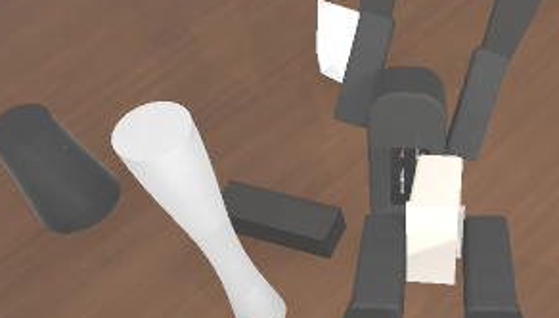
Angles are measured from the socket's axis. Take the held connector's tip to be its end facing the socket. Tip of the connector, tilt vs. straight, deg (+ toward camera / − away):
-5°
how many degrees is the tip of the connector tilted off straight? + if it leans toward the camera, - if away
-5°
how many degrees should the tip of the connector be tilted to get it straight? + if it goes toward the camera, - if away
+5°
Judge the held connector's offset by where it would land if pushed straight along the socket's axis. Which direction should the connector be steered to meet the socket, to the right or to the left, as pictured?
It should be steered to the left.
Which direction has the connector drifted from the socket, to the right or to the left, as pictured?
It has drifted to the right.
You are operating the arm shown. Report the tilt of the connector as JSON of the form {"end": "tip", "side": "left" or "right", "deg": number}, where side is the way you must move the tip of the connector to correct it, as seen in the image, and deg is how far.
{"end": "tip", "side": "left", "deg": 6}
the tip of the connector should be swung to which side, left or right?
left
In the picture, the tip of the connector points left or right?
right
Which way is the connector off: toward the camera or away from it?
Toward the camera, 11.4 mm.
